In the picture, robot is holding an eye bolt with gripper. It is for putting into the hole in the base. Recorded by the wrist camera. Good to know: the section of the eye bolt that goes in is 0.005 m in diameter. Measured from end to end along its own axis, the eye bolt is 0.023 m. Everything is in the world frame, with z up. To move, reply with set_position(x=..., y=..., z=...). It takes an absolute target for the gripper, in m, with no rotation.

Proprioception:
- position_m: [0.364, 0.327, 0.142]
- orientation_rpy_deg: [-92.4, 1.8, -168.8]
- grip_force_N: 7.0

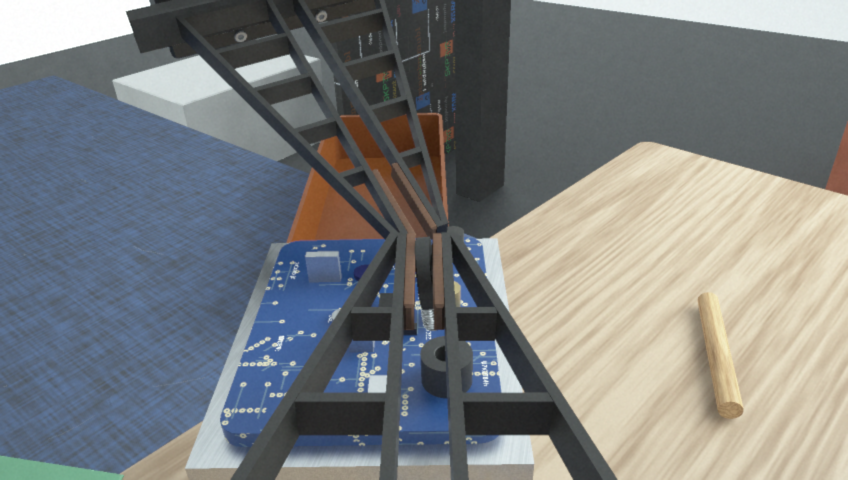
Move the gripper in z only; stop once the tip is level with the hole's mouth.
set_position(x=0.364, y=0.327, z=0.136)
